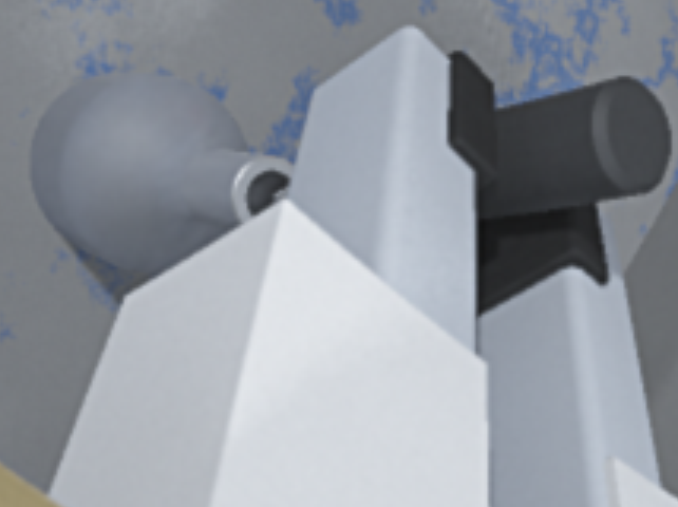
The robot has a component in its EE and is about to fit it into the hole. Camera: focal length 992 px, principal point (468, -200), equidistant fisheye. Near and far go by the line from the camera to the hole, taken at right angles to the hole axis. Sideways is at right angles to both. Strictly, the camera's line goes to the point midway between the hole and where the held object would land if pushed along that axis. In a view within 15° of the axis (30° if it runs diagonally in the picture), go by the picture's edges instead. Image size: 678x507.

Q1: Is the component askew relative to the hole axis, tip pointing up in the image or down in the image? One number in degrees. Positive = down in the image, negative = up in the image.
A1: 9.6
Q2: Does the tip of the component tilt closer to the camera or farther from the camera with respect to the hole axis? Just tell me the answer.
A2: Closer
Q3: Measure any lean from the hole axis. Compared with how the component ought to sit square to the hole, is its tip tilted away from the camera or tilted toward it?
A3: Toward it
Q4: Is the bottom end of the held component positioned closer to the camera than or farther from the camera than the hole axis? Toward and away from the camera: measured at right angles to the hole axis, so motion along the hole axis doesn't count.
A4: Closer
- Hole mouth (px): (271, 198)
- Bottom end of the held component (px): (279, 199)
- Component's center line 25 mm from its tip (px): (377, 184)
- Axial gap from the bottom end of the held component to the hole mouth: 15.9 mm
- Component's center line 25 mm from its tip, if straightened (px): (368, 214)
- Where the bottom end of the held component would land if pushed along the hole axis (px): (234, 190)
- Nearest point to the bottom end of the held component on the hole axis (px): (318, 206)
